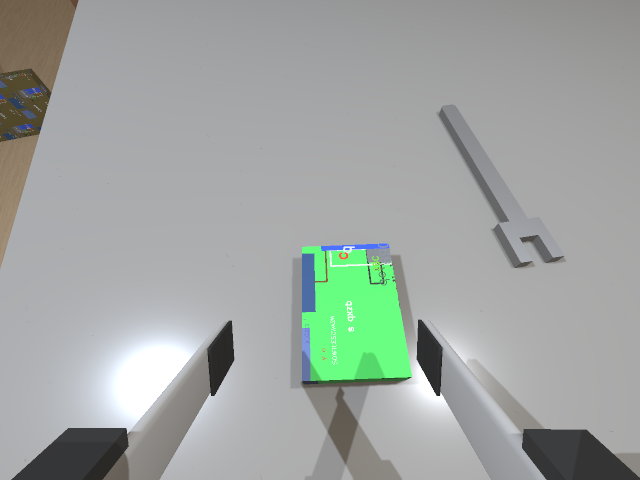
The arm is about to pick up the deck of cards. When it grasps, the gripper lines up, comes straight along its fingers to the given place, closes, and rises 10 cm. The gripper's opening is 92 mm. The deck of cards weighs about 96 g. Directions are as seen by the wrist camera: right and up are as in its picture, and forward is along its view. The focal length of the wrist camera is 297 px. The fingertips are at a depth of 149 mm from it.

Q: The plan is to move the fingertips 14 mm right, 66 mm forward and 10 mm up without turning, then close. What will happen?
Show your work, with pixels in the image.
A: Open fingertips: [279, 296] and [407, 295]
Their height above the table: 12 mm
Way in: clear.
The fingers overlap it by 17 mm from their tips.
Width at the pads: 66 mm
Once gripped, the pads press on it head-on.
Weight: about 96 g
Center of mass: [349, 308]
The pads can hold that.
Answer: It's held firmly, and lifts cleanly.

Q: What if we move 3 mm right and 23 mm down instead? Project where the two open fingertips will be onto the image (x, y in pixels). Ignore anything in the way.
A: [239, 386] and [423, 386]

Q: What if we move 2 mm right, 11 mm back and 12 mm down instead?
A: [230, 373] and [427, 373]

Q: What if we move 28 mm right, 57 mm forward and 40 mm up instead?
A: [297, 255] and [430, 253]

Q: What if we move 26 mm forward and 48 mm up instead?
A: [246, 244] and [402, 242]

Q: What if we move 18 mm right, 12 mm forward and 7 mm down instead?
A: [272, 345] and [442, 345]
